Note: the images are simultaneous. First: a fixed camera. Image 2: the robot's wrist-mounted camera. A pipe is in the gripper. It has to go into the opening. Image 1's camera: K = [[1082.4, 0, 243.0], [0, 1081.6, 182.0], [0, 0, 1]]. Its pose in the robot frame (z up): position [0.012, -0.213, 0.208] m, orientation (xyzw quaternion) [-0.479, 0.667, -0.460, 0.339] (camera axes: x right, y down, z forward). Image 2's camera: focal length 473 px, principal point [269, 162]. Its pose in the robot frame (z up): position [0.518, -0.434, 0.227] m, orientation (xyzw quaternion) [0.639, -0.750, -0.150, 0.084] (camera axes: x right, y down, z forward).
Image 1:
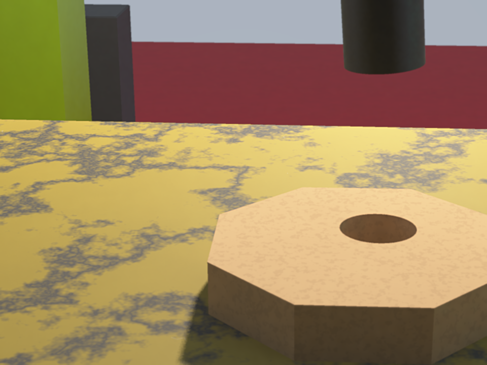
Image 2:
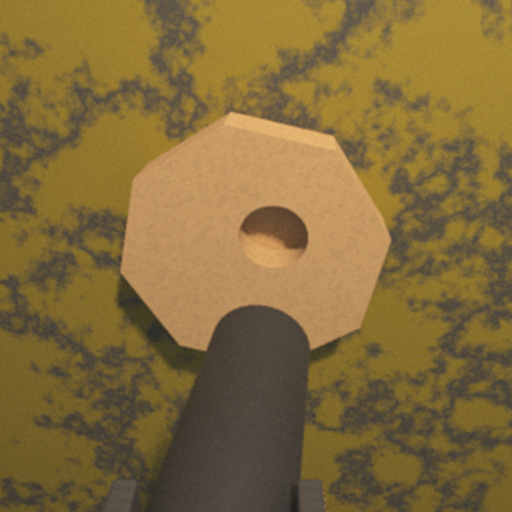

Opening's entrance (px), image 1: [378, 228]
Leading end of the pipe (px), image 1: [384, 64]
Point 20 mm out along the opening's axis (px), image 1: [379, 185]
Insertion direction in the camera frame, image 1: [0.01, 0.94, 0.35]
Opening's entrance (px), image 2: [273, 237]
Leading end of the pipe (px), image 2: [260, 347]
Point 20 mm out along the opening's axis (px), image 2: [270, 259]
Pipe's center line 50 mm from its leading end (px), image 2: [228, 490]
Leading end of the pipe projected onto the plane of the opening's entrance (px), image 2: [273, 240]
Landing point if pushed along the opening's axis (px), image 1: [378, 229]
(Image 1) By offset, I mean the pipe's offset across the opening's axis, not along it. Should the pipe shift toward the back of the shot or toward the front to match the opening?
Toward the back
